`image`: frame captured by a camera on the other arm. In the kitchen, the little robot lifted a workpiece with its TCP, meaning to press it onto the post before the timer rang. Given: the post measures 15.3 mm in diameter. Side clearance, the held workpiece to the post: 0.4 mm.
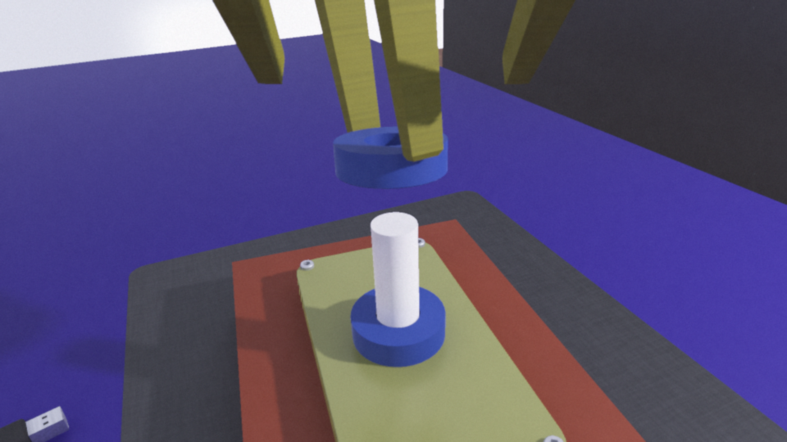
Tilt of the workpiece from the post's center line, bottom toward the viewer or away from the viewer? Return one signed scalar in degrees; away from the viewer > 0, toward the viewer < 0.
-7
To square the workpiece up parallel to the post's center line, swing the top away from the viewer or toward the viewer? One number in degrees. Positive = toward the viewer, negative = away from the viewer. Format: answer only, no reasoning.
7
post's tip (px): [394, 223]
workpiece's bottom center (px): [391, 170]
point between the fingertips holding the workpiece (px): [392, 152]
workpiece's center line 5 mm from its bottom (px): [391, 155]
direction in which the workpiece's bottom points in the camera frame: [0.04, 0.92, 0.39]
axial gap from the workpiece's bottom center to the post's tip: 18.9 mm
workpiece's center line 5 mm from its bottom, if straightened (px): [391, 155]
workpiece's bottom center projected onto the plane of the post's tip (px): [393, 223]
